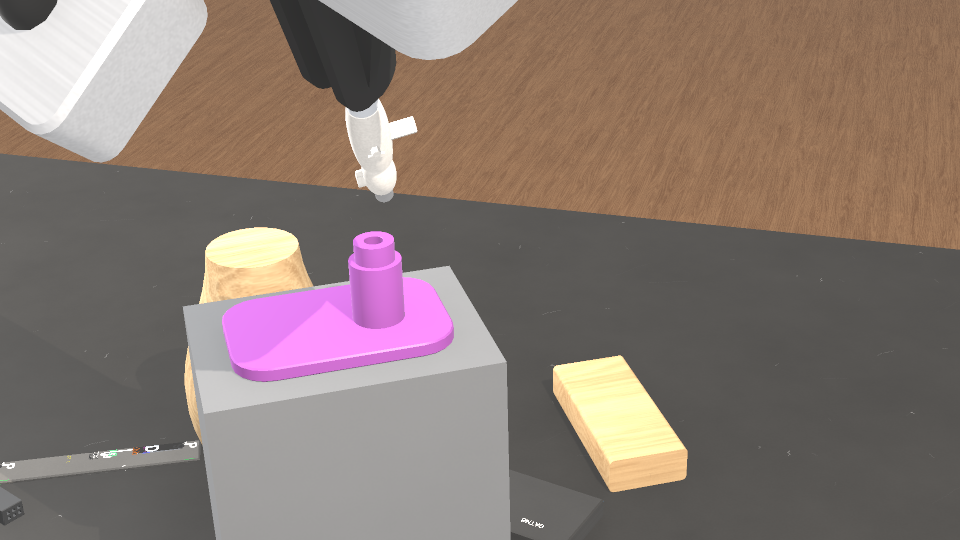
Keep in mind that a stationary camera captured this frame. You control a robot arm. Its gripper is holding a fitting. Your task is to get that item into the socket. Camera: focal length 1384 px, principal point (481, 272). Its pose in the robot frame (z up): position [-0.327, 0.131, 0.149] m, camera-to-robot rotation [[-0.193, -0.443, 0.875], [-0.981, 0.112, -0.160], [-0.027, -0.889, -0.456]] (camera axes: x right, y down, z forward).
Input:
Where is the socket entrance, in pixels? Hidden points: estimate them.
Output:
(373, 240)
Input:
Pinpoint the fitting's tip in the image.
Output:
(384, 194)
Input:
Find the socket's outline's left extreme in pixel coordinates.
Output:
(363, 240)
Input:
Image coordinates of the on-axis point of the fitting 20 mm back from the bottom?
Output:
(375, 158)
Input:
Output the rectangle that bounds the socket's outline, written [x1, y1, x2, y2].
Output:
[363, 236, 383, 244]
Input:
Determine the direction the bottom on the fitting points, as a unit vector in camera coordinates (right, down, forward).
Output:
[0.08, 0.51, 0.86]
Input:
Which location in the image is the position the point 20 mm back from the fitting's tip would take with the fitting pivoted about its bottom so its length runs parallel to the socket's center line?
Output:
(380, 136)
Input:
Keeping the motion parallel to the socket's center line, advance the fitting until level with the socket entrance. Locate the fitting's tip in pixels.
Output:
(387, 234)
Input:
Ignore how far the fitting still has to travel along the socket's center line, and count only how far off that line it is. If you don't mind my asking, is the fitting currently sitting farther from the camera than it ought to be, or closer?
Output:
farther
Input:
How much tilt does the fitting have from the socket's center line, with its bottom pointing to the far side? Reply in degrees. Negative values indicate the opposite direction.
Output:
32
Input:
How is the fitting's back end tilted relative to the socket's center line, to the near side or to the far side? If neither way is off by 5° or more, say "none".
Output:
near side
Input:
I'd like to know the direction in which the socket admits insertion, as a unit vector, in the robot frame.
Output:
[0.00, 0.00, -1.00]
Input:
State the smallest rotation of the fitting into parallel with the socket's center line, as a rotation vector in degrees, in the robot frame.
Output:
[9, 31, 0]
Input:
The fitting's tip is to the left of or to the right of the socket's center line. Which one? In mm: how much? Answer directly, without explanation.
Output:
right, 4.5 mm
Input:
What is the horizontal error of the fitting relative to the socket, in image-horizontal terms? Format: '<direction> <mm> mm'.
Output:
right 4.5 mm
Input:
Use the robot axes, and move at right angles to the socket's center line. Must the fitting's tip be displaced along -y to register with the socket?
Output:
no
